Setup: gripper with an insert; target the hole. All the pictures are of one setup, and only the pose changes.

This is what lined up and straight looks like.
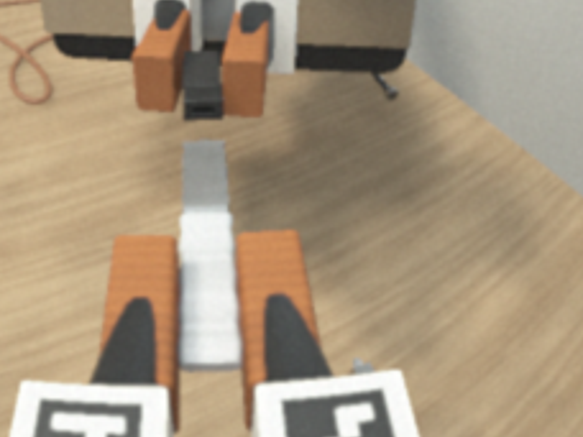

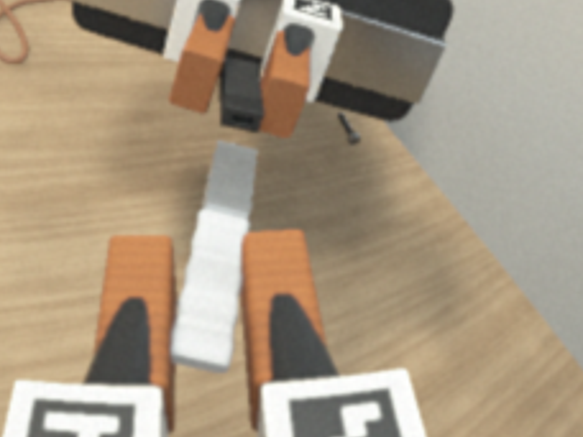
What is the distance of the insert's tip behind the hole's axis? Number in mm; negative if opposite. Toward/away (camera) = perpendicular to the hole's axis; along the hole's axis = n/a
-1

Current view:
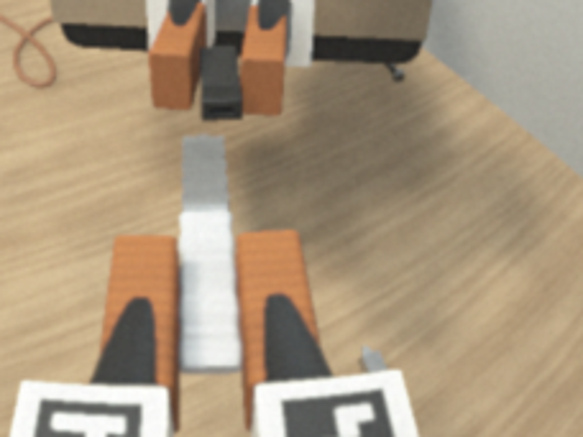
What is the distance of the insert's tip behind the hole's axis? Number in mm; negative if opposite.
0

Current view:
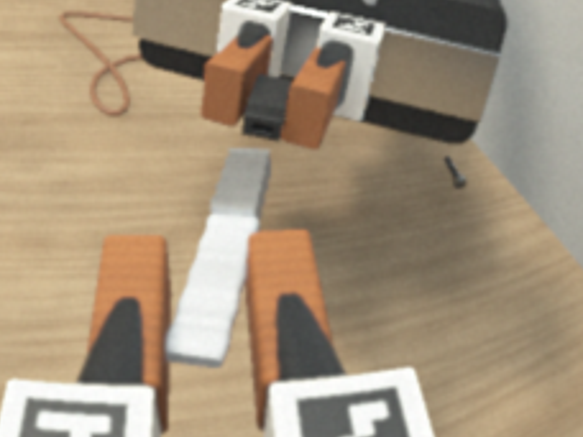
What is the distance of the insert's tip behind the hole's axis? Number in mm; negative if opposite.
-1

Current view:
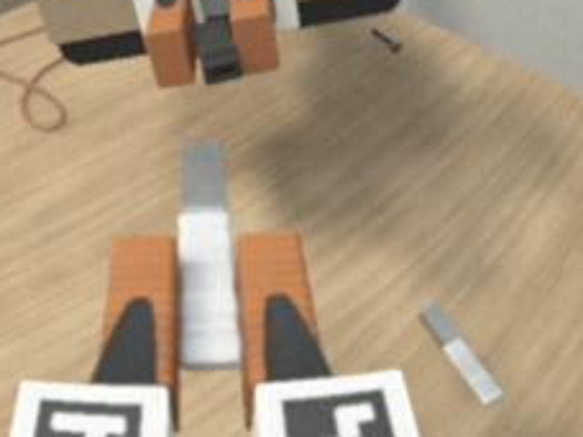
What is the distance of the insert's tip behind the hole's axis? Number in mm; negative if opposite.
5

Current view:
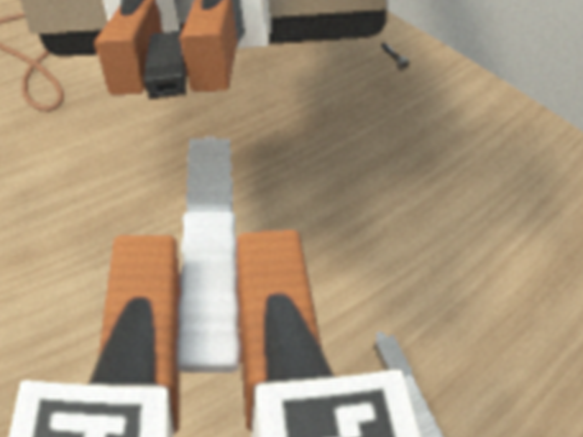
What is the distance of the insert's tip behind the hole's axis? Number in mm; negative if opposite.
3

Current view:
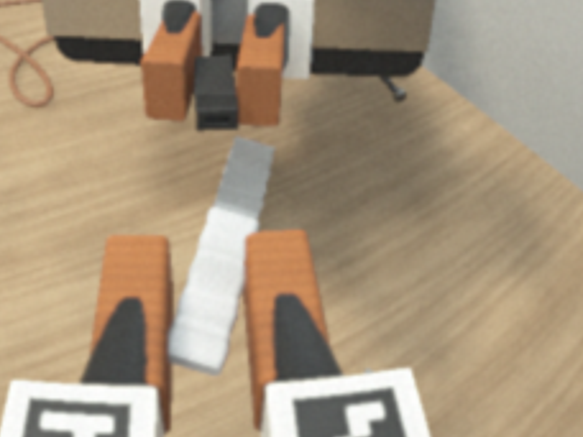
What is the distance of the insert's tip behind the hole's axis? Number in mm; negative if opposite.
3

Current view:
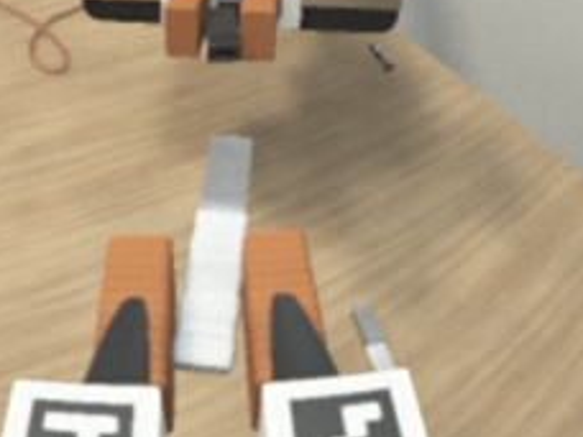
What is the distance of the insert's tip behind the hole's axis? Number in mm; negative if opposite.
-2
